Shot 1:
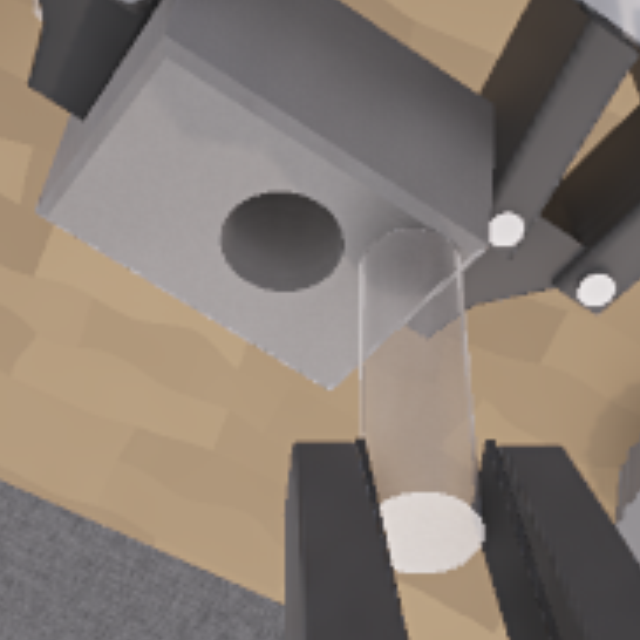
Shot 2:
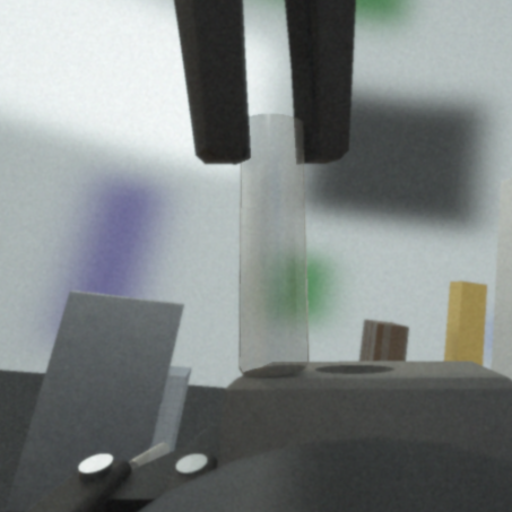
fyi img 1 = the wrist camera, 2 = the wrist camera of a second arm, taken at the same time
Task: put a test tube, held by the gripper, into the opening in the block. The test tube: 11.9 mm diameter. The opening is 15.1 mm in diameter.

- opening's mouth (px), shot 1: (281, 243)
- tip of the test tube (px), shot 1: (409, 264)
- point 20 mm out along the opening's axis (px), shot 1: (261, 349)
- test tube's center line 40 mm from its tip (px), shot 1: (420, 499)
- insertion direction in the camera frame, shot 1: [0.23, -0.73, 0.65]
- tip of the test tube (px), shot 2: (274, 370)
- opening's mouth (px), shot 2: (354, 369)
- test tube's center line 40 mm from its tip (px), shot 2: (272, 149)
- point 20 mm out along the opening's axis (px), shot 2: (356, 261)
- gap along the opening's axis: 0.6 mm
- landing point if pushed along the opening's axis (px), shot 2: (274, 374)
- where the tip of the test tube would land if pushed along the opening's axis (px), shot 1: (409, 262)

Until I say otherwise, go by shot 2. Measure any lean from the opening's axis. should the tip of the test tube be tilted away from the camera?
no

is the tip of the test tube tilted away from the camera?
yes

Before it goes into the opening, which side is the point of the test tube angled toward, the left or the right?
It's angled toward the right.

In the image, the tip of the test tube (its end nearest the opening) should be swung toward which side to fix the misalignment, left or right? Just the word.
left

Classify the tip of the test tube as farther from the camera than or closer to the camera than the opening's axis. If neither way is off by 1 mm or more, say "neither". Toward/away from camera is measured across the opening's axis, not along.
closer

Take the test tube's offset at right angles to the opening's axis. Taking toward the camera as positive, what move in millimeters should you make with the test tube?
-5.8 mm

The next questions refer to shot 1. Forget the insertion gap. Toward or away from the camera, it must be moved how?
Toward the camera

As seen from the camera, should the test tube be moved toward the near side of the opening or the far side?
near
